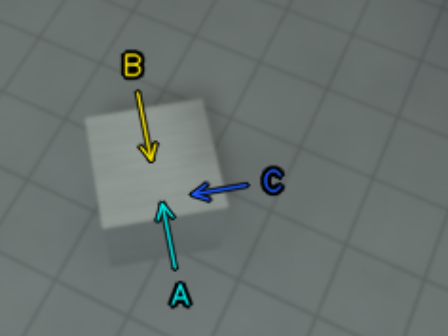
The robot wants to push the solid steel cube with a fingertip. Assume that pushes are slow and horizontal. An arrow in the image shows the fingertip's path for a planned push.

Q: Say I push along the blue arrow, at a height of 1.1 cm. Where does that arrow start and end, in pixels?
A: From (246, 185) to (192, 194)

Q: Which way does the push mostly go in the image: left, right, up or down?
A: left

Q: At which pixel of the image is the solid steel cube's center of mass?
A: (155, 185)

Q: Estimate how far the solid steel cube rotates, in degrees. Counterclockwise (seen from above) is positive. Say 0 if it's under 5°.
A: 0
